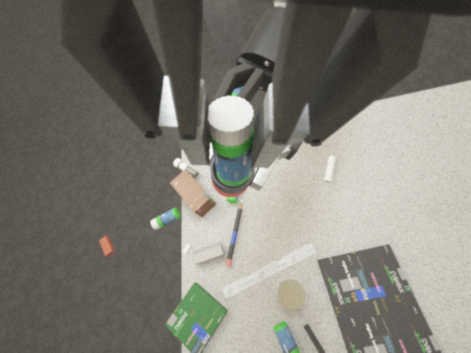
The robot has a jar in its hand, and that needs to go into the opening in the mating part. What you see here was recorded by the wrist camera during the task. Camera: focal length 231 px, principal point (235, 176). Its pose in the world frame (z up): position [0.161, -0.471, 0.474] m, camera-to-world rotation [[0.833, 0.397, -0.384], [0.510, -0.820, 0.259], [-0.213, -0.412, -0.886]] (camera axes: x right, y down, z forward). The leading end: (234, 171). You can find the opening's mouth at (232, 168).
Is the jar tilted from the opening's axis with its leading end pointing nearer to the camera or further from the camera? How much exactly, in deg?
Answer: 11° nearer

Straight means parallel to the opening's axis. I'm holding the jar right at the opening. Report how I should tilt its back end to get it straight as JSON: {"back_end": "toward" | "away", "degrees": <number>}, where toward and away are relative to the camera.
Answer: {"back_end": "toward", "degrees": 11}

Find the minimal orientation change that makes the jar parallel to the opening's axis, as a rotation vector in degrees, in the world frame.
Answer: [7, 11, -2]

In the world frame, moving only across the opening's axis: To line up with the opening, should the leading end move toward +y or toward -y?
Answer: +y

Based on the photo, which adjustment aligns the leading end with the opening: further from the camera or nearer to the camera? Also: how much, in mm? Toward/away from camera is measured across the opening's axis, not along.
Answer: 12 mm further

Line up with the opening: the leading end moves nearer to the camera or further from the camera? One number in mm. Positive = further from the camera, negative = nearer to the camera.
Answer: 12

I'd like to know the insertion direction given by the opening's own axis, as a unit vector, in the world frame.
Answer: [-0.32, 0.00, -0.95]

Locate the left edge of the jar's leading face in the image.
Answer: (220, 169)

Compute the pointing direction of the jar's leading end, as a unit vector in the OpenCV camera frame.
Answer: [0.03, 0.46, 0.89]

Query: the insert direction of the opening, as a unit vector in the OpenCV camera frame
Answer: [-0.07, 0.26, 0.96]

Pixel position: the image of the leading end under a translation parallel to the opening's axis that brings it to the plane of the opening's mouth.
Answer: (231, 182)
